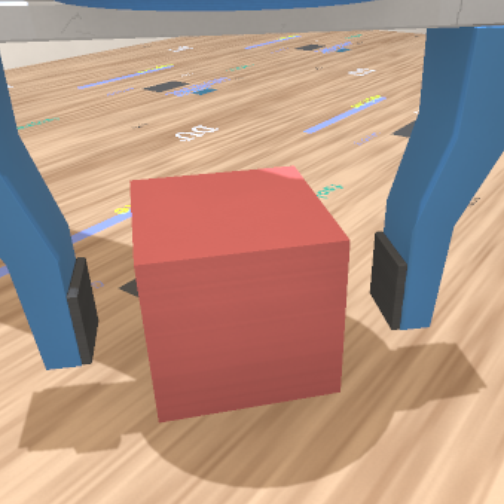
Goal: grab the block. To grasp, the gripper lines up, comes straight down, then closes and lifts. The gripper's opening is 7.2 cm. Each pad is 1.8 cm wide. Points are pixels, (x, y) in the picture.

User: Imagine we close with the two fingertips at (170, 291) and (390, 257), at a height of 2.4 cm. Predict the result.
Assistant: A finger hits the block on the way in.
